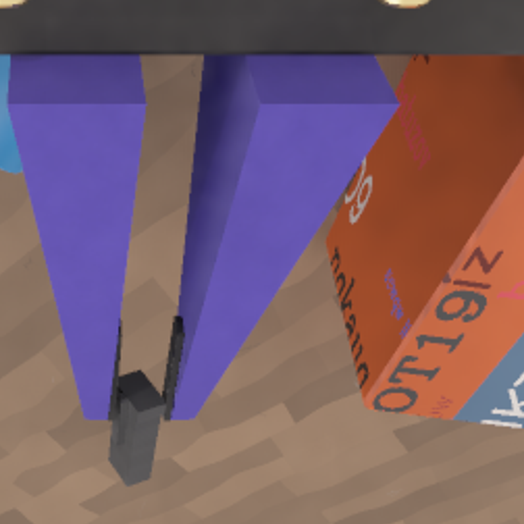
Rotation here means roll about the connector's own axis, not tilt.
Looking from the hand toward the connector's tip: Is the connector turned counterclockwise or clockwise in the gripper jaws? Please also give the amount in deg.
Counterclockwise, 25°
